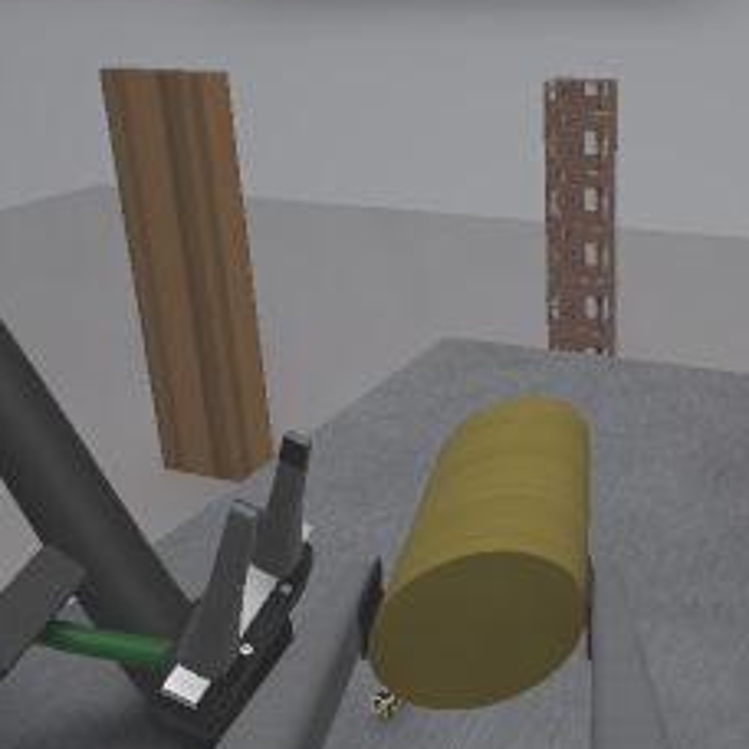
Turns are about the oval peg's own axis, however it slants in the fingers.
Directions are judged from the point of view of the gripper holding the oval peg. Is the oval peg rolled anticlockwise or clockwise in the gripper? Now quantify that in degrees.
anticlockwise, 26 degrees
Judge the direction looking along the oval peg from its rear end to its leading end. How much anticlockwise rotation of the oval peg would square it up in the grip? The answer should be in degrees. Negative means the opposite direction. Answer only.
-26
